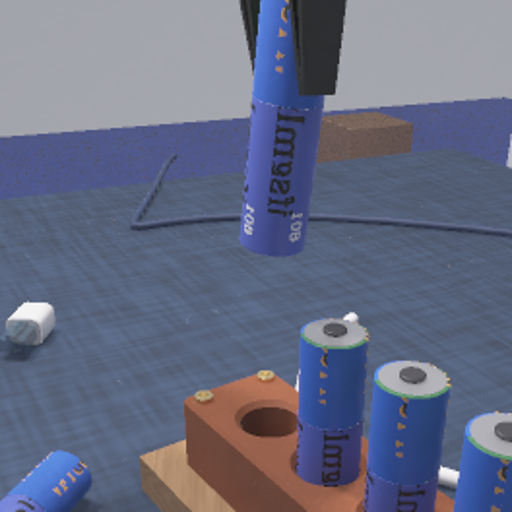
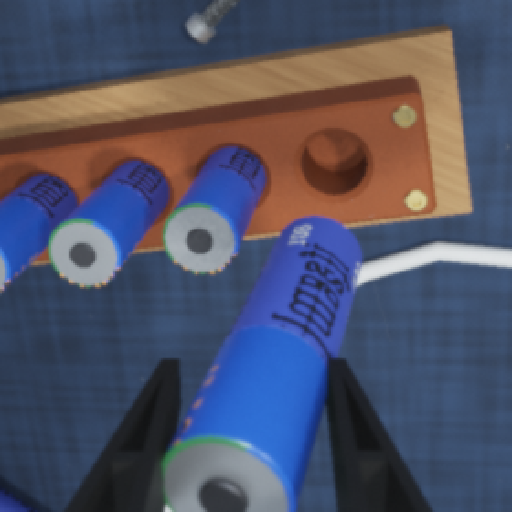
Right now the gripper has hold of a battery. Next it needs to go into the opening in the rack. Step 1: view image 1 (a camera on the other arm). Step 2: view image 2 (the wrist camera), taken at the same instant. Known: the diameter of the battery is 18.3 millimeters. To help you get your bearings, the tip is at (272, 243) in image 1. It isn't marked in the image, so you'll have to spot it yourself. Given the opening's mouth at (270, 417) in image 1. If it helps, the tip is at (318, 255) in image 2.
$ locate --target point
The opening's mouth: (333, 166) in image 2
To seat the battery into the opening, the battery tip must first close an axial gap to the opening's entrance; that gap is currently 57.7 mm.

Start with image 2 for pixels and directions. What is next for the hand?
Tilt the battery's back end 6° to the right and 4° toward the viewer, pivoting on its tip. Then push it straight in.
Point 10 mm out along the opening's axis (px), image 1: (270, 390)
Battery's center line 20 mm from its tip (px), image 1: (279, 174)
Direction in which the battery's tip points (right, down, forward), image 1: [-0.13, 0.84, 0.52]
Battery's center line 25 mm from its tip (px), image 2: (292, 322)
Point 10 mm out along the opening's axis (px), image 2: (331, 178)
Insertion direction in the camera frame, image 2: [0.13, -0.32, 0.94]
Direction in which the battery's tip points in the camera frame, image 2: [0.24, -0.36, 0.90]
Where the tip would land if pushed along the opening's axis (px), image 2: (333, 166)
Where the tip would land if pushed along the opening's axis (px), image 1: (270, 417)
